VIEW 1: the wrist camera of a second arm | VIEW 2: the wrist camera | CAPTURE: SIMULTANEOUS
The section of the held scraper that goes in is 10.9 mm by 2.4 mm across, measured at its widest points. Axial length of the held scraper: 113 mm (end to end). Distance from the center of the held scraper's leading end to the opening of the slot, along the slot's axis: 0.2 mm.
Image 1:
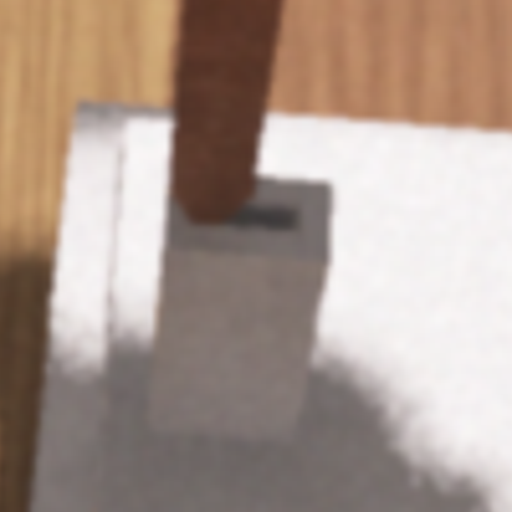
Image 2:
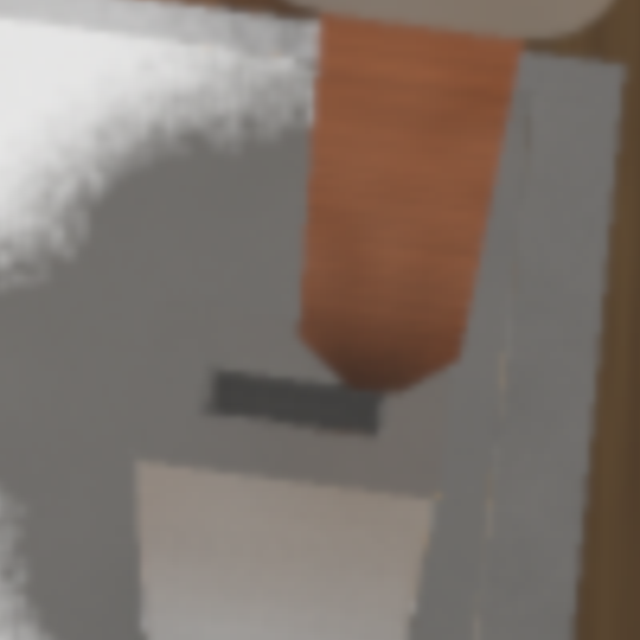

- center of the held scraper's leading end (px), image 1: [206, 221]
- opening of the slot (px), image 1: [248, 213]
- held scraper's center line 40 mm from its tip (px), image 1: [230, 14]
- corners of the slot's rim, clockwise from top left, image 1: [201, 198], [297, 206], [296, 229], [200, 220]
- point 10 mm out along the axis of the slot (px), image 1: [255, 166]
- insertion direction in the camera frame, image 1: [0.03, 0.62, 0.78]
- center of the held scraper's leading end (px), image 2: [374, 384]
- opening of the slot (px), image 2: [296, 398]
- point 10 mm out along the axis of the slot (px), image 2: [300, 335]
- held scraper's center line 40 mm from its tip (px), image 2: [414, 82]
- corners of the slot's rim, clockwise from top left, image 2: [214, 365], [384, 387], [378, 431], [207, 409]
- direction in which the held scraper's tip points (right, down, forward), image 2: [-0.10, 0.42, 0.90]
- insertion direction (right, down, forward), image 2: [-0.10, 0.42, 0.90]
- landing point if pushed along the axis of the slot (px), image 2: [374, 385]
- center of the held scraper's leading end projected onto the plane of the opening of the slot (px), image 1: [206, 221]
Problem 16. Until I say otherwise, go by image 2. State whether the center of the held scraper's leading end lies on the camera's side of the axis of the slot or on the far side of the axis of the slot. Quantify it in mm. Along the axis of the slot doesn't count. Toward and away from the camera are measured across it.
far side, 1.6 mm
